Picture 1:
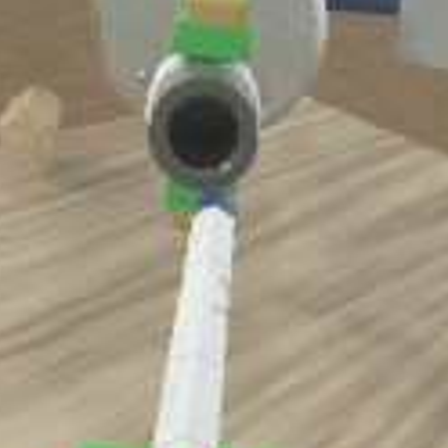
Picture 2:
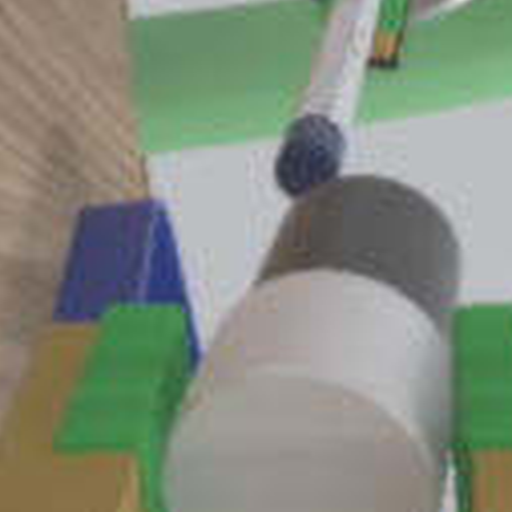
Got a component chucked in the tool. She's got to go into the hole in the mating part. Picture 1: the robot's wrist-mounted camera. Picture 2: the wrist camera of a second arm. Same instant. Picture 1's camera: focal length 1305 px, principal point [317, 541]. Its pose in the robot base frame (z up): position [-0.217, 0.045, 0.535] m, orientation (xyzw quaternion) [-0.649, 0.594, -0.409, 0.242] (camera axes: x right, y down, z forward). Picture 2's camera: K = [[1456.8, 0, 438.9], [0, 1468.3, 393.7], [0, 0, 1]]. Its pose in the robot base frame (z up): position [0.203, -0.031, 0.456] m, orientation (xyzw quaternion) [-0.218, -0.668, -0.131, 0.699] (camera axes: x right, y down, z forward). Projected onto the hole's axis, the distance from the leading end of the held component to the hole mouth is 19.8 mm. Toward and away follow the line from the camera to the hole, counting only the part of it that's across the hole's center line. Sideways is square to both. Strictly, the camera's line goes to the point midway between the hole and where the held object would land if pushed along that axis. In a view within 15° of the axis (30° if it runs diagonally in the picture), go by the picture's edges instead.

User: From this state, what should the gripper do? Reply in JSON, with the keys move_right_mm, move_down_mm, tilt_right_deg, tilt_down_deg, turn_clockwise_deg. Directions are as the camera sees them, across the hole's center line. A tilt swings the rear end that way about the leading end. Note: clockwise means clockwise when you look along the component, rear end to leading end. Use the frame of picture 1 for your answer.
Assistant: {"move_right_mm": -1.9, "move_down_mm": -10.6, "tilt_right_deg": 2, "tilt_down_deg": -3, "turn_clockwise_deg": 0}
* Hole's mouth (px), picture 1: [203, 135]
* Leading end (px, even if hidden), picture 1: [215, 209]
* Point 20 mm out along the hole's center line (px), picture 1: [203, 152]
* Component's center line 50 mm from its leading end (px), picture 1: [205, 295]
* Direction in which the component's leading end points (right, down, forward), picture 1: [-0.03, -0.50, 0.87]
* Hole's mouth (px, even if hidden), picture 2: [367, 265]
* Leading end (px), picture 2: [305, 174]
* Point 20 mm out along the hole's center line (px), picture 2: [386, 200]
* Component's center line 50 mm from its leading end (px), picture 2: [336, 70]
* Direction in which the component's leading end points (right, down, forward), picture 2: [-0.02, 0.46, -0.89]
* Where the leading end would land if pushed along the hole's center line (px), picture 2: [278, 236]
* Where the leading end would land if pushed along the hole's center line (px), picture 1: [215, 188]
